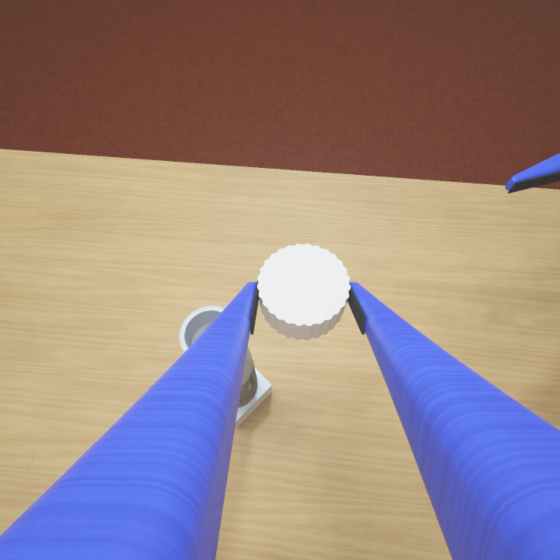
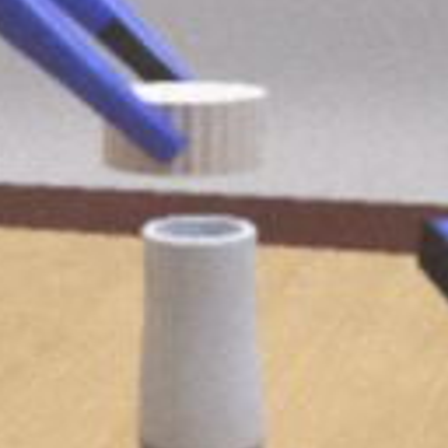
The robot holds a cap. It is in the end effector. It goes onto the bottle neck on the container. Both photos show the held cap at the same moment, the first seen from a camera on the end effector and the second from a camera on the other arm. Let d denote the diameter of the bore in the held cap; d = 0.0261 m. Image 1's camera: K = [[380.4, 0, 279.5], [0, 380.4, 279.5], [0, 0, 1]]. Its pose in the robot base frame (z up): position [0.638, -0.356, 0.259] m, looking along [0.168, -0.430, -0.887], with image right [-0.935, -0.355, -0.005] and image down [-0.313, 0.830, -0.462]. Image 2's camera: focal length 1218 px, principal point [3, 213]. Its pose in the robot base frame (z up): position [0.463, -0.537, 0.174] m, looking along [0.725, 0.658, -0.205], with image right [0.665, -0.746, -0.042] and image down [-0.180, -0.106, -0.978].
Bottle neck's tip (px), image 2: [198, 228]
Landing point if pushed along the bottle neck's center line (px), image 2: [184, 271]
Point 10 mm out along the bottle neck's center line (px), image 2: [197, 183]
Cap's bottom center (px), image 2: [183, 163]
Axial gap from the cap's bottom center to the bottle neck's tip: 20.7 mm
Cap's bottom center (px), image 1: [302, 299]
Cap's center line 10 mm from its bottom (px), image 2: [183, 109]
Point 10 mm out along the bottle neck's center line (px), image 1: [204, 324]
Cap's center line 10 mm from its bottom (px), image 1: [303, 286]
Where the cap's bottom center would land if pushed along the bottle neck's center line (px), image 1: [299, 321]
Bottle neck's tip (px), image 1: [209, 333]

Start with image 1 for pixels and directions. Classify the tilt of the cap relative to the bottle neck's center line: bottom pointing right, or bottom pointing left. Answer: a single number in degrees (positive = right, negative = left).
0.5

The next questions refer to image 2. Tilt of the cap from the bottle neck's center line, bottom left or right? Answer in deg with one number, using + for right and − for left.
-1.1
